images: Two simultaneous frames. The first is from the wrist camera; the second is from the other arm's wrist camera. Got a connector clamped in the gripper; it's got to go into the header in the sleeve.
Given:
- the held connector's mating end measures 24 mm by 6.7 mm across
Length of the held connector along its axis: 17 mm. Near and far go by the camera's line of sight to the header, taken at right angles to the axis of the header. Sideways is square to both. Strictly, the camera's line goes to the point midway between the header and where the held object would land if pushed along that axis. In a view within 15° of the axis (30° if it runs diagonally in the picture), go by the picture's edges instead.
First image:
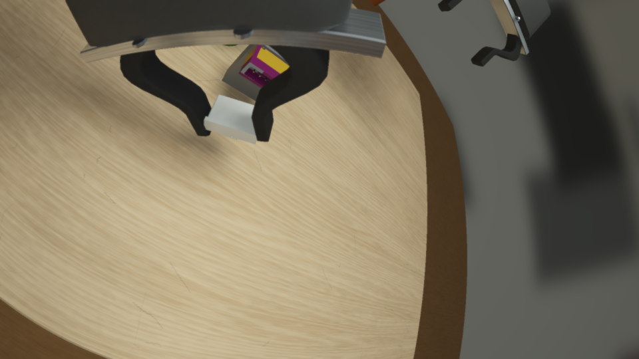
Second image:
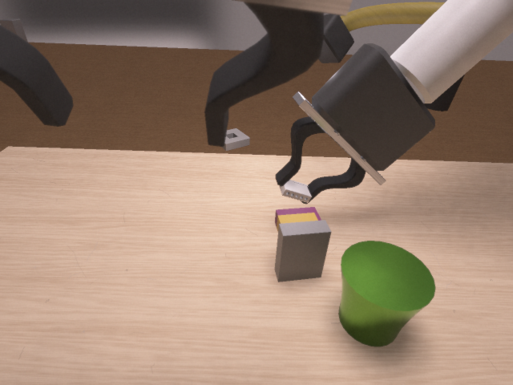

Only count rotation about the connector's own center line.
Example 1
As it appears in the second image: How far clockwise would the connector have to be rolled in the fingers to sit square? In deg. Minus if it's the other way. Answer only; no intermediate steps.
+19.8
